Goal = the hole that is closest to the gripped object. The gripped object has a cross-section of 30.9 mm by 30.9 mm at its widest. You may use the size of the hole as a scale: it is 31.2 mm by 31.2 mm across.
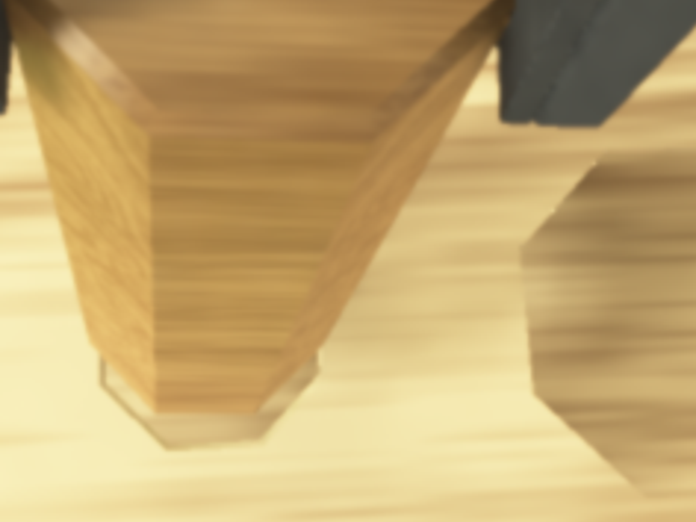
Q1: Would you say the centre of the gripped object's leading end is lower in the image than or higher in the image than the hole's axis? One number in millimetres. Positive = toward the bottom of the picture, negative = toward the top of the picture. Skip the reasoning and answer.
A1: -1
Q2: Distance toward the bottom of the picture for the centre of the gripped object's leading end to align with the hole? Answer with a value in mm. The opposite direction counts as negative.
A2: +1
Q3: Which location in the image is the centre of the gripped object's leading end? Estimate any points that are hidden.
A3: x=208, y=298
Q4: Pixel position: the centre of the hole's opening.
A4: x=213, y=332
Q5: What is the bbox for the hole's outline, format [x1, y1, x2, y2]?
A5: [105, 228, 320, 443]
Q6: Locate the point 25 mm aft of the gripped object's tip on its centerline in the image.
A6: x=214, y=256
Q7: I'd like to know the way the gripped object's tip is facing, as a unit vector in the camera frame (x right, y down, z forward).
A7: [-0.14, 0.38, 0.91]
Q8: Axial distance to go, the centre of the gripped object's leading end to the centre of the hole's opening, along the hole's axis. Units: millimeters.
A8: Can't tell exactly when looking along the axis: probably 7 to 30 mm. A side view would help.
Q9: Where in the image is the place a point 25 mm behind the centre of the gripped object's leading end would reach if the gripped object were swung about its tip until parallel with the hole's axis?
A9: x=207, y=256
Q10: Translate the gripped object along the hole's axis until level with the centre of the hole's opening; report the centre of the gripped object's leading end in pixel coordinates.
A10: x=209, y=325
